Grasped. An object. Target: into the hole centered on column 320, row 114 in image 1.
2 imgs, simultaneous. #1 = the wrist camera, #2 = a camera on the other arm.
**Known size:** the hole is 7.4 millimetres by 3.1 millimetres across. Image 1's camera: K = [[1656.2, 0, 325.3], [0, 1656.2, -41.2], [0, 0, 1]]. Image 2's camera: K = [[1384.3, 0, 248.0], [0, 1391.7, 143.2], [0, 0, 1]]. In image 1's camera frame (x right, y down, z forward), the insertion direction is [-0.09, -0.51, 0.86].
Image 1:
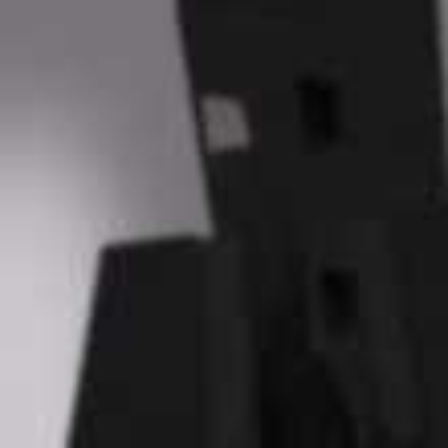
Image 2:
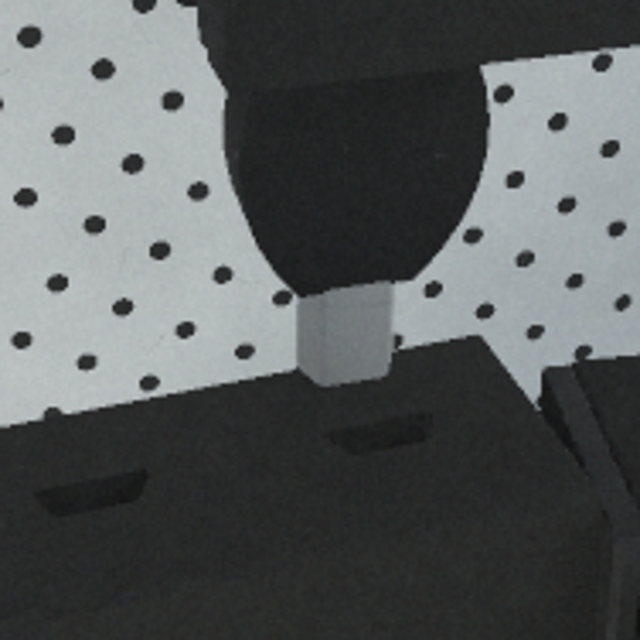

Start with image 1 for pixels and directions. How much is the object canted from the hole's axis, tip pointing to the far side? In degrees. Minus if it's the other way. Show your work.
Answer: If it were straight, the object would be seen about 37° from end-on
It's seen about 35° from end-on
Its rear end leans 37 - 35 = 2° to the near side, so its tip points to the far side
=> +2

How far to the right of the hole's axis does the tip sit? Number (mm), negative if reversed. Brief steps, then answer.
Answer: Tip at (224, 129), hole at (320, 114)
Gap along the axis ≈ 0.3 mm
Pushed straight in, it lands at (224, 127)
Its miss has a component of 96.7 px left
Scale that way ≈ 13.05 px/mm
Offset = 96.7 / 13.05 = 7.4 mm
=> -7.4

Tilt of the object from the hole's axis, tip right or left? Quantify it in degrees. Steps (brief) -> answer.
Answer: Tip at (224, 129)
30 mm back along its center line: (297, 404)
If it were straight, that would be at (244, 423)
The difference has a component of 55.2 px right
At about 16.44 px/mm, that's 55.2 / 16.44 = 3.4 mm
Its rear end leans asin(3.4 / 30) = 7° that way, so its tip points left
=> Left, 7°

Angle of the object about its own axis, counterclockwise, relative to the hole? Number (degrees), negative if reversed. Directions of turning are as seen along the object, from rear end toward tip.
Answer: -1

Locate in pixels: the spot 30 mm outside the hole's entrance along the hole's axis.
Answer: (363, 402)

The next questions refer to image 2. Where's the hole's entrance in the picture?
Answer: (384, 434)

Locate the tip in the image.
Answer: (349, 370)

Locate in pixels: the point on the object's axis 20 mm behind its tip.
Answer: (355, 119)

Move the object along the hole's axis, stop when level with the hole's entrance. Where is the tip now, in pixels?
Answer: (349, 374)
